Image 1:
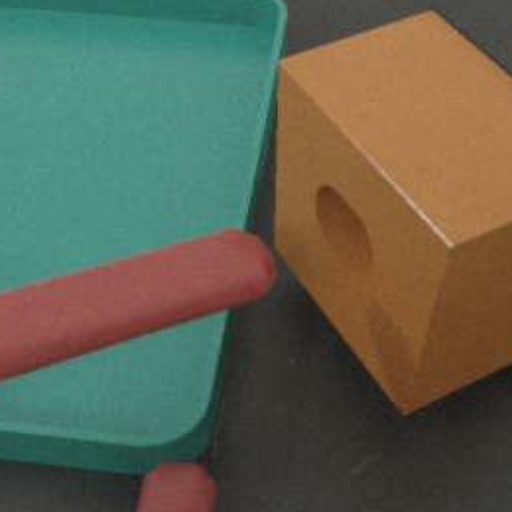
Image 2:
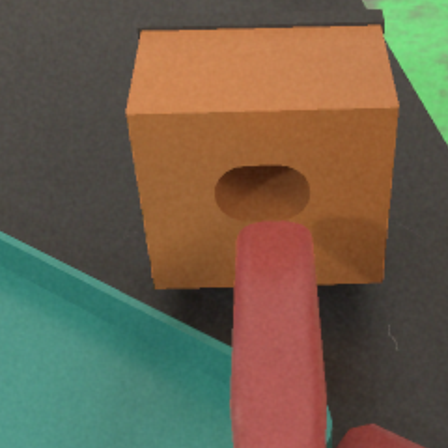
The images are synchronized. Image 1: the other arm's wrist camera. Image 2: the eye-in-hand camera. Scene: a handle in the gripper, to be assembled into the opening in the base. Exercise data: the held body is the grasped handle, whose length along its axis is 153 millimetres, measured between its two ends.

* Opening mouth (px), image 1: (343, 232)
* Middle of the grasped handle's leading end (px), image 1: (264, 257)
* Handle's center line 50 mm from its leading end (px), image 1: (25, 329)
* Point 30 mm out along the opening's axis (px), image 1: (221, 281)
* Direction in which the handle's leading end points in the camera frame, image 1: [0.87, -0.34, 0.35]
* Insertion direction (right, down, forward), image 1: [0.88, -0.41, 0.25]
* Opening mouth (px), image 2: (262, 194)
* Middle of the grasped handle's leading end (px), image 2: (274, 232)
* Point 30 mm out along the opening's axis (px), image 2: (263, 275)
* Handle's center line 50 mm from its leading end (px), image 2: (277, 381)
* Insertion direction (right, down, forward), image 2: [-0.03, -0.72, 0.70]
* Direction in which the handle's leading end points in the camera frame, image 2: [-0.02, -0.63, 0.78]
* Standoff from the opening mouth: 2.12 cm
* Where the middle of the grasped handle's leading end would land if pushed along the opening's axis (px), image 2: (272, 177)
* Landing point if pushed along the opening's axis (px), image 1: (352, 222)
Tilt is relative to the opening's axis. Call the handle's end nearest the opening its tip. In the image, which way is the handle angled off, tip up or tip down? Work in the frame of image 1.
Tip down
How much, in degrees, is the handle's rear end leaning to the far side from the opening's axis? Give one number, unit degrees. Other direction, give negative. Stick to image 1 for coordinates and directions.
-5
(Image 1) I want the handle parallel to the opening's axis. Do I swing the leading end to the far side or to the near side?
Near side
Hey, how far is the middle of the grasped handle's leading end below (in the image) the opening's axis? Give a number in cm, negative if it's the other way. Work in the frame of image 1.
-0.12
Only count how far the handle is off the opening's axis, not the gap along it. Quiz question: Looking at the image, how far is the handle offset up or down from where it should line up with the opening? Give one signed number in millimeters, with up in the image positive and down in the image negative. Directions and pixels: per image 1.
+1.2 mm
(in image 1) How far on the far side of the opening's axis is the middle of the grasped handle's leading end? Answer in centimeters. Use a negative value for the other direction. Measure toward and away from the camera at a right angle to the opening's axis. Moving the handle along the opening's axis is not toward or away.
-0.55
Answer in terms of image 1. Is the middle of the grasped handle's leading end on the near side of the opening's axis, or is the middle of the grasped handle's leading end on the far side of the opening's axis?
Near side
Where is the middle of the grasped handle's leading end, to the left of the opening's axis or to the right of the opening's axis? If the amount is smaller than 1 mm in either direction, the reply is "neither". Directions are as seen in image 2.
Right
